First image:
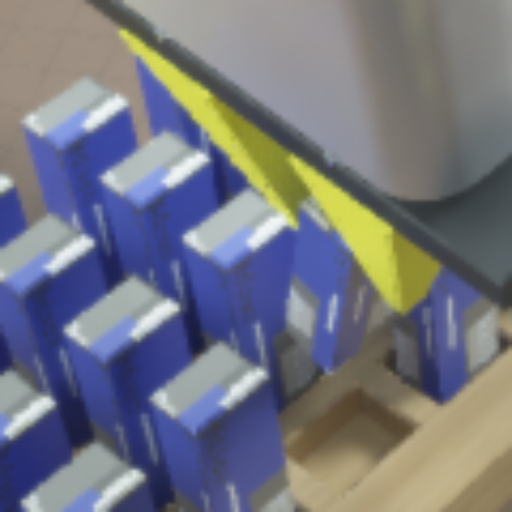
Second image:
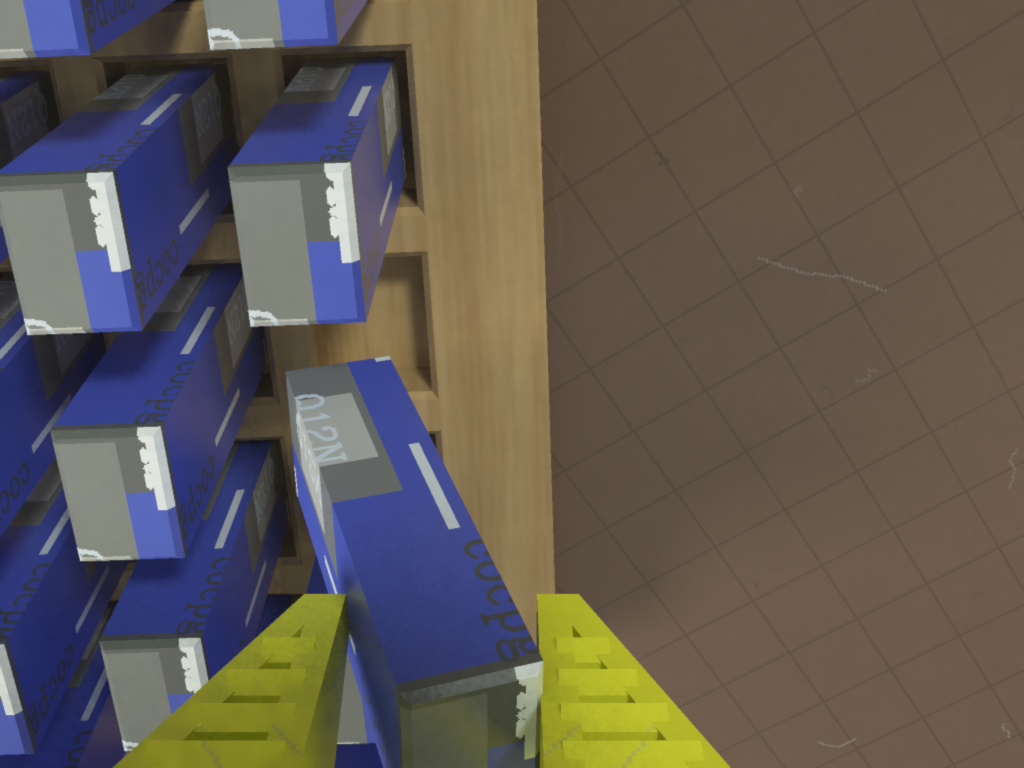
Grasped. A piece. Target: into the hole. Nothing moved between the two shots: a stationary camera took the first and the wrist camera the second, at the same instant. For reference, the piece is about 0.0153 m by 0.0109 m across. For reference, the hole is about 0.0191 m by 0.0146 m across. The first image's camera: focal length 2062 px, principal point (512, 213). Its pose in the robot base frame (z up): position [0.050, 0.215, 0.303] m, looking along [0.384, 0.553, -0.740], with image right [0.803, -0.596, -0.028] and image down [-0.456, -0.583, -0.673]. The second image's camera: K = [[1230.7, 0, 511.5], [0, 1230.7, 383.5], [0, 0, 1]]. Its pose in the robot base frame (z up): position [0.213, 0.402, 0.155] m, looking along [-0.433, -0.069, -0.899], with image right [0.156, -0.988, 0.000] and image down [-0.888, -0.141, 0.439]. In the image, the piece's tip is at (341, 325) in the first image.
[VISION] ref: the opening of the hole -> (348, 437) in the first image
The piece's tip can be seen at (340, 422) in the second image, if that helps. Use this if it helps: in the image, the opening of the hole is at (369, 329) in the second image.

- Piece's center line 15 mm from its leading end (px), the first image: (348, 290)
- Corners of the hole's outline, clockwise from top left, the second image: (304, 262), (421, 258), (431, 393), (321, 397)
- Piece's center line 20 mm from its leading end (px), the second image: (384, 532)
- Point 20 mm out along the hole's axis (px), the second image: (351, 399)
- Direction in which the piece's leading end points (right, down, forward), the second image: [-0.32, -0.49, 0.81]
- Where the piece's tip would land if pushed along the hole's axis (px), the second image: (369, 316)
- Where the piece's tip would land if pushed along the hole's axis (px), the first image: (356, 430)
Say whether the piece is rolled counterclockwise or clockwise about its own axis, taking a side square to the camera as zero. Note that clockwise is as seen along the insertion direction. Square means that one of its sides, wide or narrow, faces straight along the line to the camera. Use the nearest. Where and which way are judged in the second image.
Clockwise
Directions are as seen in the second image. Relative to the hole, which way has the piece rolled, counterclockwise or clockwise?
Clockwise
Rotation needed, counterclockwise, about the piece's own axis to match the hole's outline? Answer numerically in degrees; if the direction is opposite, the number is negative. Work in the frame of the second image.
+2.3
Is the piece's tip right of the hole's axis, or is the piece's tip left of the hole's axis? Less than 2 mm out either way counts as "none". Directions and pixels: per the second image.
none
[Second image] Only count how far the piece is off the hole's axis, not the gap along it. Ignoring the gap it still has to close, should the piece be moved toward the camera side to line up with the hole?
No
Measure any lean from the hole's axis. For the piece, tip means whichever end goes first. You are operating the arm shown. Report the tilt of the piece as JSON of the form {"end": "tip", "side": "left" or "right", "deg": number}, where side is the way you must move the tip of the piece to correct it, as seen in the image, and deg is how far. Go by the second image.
{"end": "tip", "side": "right", "deg": 19.2}
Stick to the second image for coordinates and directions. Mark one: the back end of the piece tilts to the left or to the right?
right
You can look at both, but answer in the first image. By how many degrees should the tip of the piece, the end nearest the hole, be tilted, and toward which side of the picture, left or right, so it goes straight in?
6.9° to the right
